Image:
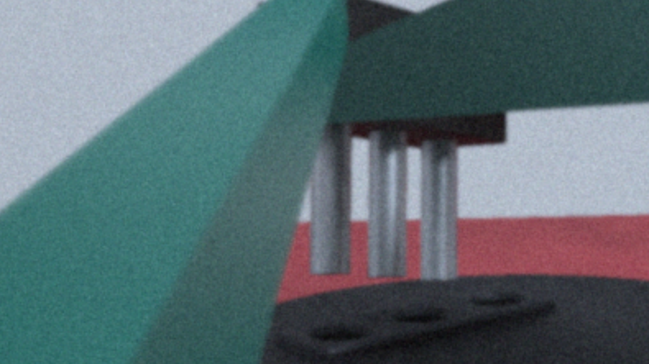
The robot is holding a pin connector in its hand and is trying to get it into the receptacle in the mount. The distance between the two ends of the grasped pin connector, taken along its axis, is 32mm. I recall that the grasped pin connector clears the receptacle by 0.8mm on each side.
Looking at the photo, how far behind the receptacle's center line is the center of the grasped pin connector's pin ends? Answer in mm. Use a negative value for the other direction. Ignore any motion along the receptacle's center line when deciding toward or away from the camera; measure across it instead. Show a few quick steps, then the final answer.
Leading end at [386, 277], receptacle at [420, 315]
Gap along the axis ≈ 3.4 mm
Pushed straight in, it lands at [387, 304]
Its miss has a component of 11.6 px away from the viewer
Scale that way ≈ 1.92 px/mm
Offset = 11.6 / 1.92 = 6.0 mm
=> 6.0
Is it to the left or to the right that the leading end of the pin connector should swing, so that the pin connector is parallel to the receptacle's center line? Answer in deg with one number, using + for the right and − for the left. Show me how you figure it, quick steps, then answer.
Leading end at [386, 277]
30 mm back along its center line: [389, 40]
If it were straight, that would be at [385, 37]
The difference has a component of 3.1 px to the right
At about 8.08 px/mm, that's 3.1 / 8.08 = 0.4 mm
Its rear end leans asin(0.4 / 30) = 1° that way, so its leading end points to the left
=> 1
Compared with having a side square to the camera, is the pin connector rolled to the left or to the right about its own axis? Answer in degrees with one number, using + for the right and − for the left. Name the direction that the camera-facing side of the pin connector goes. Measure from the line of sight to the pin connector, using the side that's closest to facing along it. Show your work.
Across its leading end, its midline runs from [372, 277] to [401, 276]
Square to the camera, that would run from [369, 277] to [404, 277]
So it's rolled about 34° to the left
=> -34
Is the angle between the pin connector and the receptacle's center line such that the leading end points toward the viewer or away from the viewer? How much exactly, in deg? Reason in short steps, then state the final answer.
If it were straight, the pin connector would be seen about 78° from end-on
It's seen about 93° from end-on
Its rear end leans 93 - 78 = 15° away from the viewer, so its leading end points toward the viewer
=> Toward, 15°
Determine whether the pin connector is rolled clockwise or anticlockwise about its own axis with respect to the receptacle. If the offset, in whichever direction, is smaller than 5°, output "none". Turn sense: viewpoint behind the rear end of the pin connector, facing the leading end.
Anticlockwise
